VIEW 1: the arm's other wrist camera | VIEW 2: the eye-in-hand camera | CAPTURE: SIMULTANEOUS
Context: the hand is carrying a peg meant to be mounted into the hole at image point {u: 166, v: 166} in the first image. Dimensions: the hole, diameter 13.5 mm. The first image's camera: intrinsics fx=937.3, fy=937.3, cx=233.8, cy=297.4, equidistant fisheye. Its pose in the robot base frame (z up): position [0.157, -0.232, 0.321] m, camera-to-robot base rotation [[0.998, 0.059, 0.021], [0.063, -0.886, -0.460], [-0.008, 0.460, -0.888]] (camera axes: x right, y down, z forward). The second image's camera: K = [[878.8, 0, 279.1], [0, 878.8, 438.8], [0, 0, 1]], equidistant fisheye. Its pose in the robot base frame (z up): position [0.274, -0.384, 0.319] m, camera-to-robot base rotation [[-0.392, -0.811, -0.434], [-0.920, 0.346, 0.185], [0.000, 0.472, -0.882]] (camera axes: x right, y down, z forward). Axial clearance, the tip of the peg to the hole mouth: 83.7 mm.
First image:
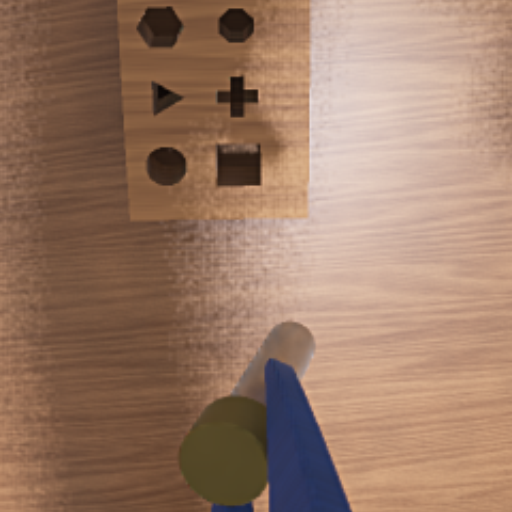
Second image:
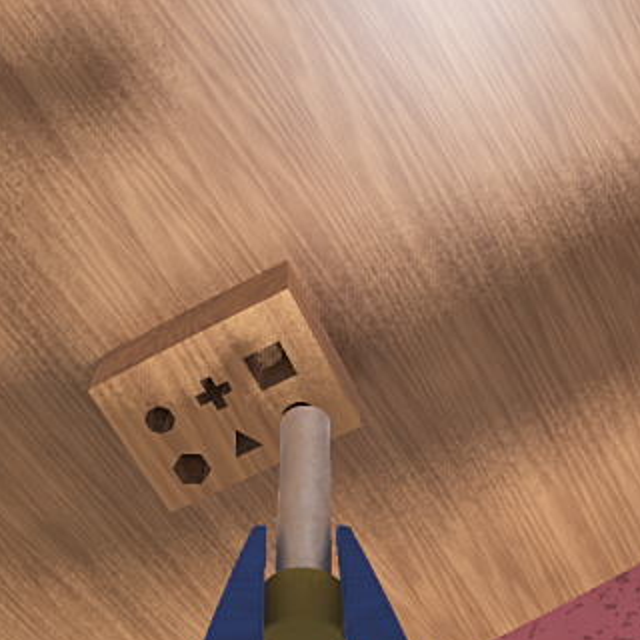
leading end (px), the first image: [291, 344]
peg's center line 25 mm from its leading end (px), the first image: [269, 383]
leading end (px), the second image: [305, 423]
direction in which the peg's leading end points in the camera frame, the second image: [0.03, -0.70, 0.71]
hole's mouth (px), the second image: [300, 418]
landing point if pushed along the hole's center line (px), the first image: [279, 216]
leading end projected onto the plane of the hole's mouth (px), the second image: [299, 312]

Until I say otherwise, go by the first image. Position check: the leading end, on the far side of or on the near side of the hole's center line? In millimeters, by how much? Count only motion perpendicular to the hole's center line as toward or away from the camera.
15.6 mm to the far side

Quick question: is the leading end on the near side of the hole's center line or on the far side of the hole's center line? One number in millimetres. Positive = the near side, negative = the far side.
-15.6

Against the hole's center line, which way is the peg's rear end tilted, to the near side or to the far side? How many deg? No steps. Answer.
8.4 degrees to the near side
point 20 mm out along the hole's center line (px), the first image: [161, 188]
